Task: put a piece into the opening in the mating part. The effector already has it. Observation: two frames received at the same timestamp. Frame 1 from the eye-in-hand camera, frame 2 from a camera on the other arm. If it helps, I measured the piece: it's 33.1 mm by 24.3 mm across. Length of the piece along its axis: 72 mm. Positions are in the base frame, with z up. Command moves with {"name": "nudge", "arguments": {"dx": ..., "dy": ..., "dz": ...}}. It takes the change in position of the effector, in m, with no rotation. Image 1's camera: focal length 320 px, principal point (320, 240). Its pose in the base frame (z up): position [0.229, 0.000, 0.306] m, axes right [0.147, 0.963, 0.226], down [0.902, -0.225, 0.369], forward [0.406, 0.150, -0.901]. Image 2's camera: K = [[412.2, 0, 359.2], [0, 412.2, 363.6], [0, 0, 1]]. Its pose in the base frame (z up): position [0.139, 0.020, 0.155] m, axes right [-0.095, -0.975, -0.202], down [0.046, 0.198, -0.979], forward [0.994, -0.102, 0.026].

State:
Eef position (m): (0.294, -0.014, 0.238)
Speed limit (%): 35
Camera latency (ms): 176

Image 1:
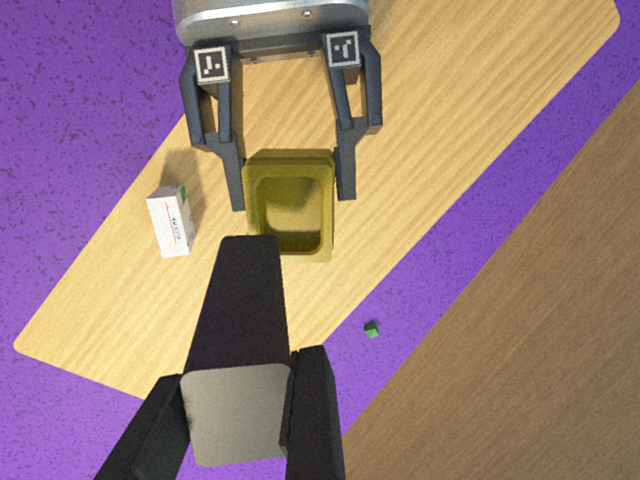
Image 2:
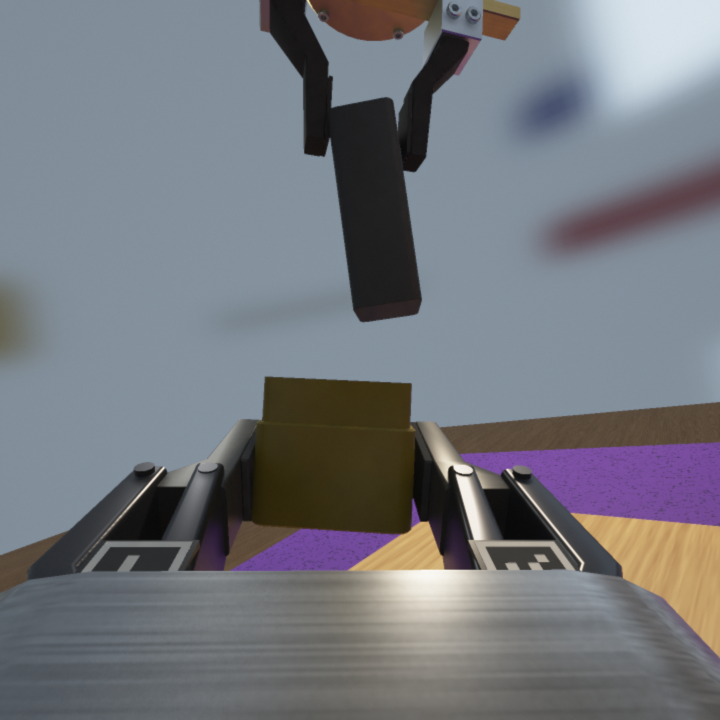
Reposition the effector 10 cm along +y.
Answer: {"name": "nudge", "arguments": {"dx": 0.000, "dy": 0.100, "dz": 0.000}}
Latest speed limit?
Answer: 35%
